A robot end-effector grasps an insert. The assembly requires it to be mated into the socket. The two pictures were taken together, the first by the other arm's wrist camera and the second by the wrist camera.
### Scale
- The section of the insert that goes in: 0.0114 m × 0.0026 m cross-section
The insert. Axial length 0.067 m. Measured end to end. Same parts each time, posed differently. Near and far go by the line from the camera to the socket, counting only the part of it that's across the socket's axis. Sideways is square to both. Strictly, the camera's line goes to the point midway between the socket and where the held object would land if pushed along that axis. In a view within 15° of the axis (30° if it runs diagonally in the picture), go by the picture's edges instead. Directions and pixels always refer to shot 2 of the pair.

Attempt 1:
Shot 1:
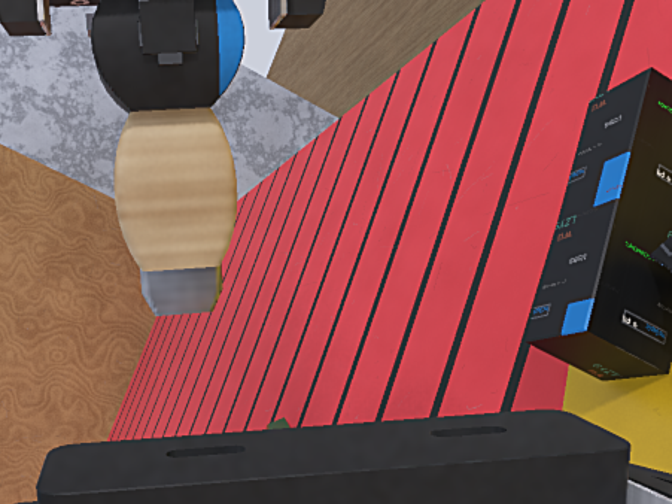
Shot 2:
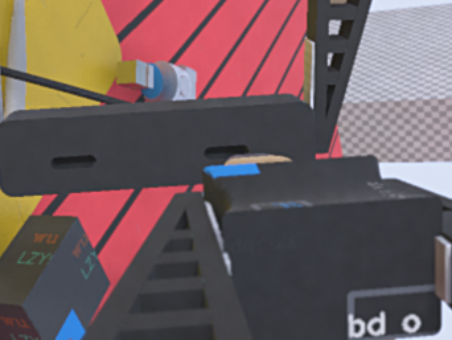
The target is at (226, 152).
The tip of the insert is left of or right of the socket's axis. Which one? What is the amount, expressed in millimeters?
Right, 3.9 mm

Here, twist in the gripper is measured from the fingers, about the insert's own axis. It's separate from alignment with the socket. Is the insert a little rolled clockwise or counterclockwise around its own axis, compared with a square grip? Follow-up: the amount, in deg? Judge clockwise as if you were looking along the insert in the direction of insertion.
0 deg

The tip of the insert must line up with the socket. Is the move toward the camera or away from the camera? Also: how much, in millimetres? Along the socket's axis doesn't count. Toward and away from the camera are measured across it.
Away, 2.1 mm

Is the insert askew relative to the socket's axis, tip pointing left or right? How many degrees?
Left, 1 deg

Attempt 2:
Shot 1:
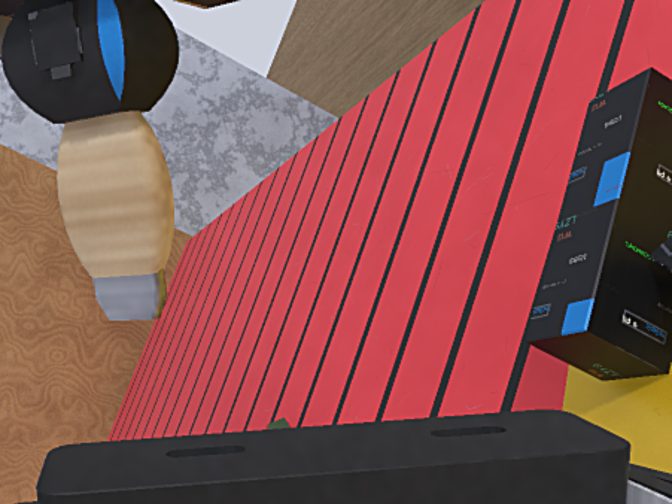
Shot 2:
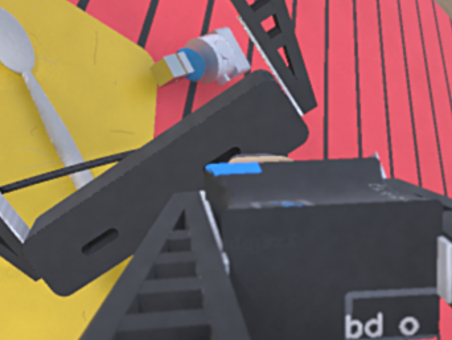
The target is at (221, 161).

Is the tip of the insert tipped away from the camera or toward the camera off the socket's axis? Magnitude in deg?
Away, 3 deg

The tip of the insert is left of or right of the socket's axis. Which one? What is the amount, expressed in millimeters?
Right, 7.6 mm

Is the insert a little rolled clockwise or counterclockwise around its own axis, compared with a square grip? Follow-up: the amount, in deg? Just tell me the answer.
Clockwise, 1 deg

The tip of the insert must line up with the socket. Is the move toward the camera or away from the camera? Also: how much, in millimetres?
Away, 6.5 mm

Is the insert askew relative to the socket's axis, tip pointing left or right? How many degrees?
Left, 5 deg

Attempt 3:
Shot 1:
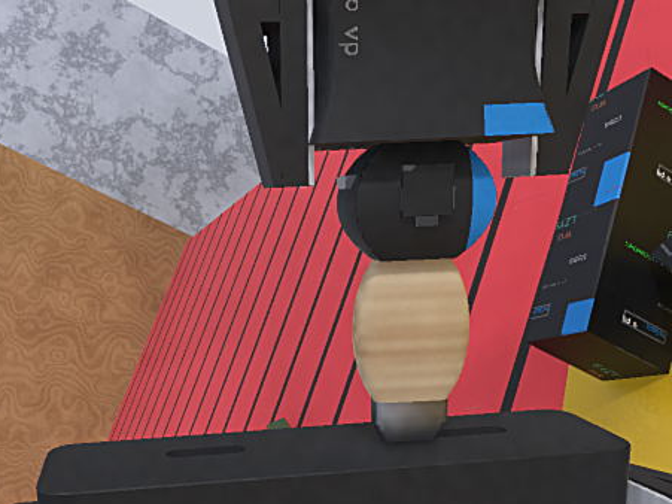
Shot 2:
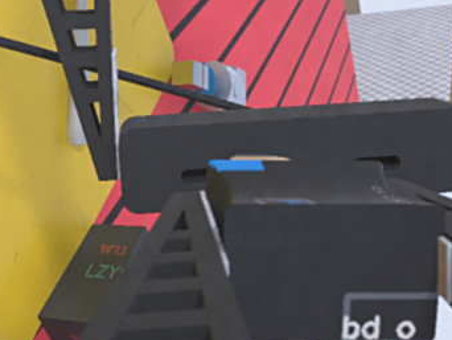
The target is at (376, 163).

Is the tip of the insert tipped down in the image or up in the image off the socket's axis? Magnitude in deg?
0 deg

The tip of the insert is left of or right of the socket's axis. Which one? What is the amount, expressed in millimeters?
Left, 30.5 mm

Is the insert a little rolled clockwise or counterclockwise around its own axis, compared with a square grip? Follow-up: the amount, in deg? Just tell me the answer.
Clockwise, 4 deg

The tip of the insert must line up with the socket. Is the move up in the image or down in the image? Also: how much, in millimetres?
Down, 2.0 mm

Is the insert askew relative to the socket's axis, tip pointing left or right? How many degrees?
0 deg

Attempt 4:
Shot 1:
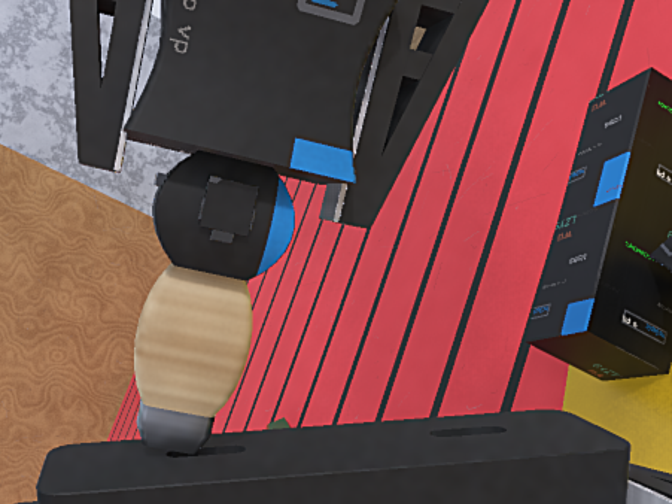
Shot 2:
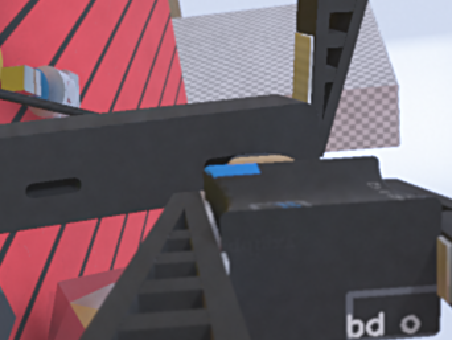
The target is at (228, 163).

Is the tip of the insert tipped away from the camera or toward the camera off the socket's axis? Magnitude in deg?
Away, 13 deg

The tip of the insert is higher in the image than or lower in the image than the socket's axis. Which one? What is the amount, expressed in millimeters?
Higher, 3.9 mm

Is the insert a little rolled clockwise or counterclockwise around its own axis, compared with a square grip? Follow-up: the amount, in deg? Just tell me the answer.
0 deg

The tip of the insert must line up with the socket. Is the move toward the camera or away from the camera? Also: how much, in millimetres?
Toward, 4.1 mm

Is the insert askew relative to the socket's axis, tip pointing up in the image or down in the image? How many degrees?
Up, 8 deg

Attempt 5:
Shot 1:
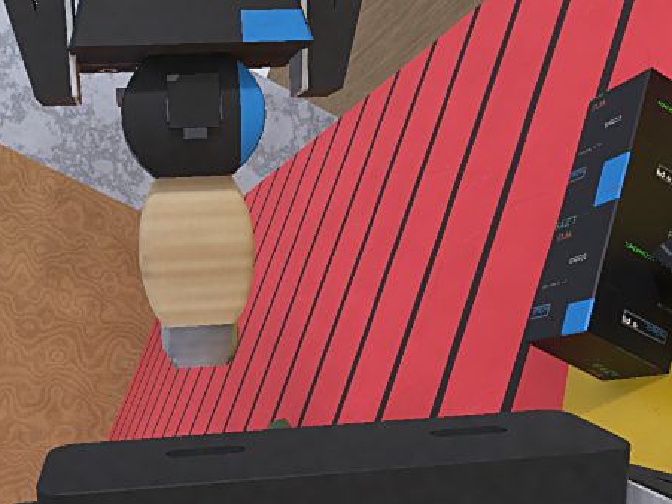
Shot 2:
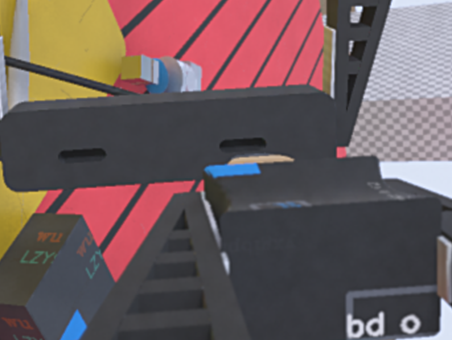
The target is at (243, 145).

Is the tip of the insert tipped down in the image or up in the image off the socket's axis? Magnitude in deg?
0 deg

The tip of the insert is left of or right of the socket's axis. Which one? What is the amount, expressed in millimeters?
0.0 mm

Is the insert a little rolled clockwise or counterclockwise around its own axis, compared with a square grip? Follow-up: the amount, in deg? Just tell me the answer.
0 deg

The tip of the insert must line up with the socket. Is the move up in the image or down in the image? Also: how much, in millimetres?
0.0 mm

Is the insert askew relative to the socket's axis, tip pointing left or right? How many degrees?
0 deg
